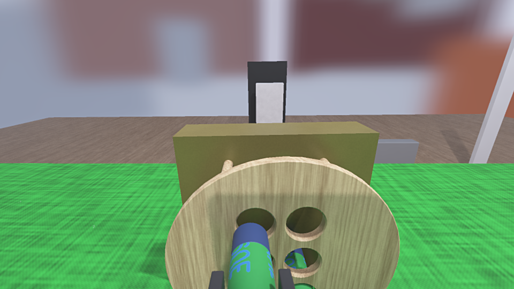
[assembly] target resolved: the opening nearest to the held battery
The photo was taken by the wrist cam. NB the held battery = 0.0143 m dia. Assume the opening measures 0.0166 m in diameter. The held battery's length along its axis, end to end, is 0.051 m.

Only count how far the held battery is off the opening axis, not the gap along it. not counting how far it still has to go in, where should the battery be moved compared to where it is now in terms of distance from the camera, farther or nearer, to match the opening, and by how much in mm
nearer, 3.4 mm

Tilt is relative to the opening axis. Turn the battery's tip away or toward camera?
toward

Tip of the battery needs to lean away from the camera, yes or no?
No

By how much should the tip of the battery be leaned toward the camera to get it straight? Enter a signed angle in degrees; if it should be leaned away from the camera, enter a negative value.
8°

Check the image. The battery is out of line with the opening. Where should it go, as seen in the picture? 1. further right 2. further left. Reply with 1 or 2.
1

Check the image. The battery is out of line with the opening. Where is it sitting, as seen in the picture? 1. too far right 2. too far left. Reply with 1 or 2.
2

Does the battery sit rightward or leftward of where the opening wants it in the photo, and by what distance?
Leftward, 2.2 mm
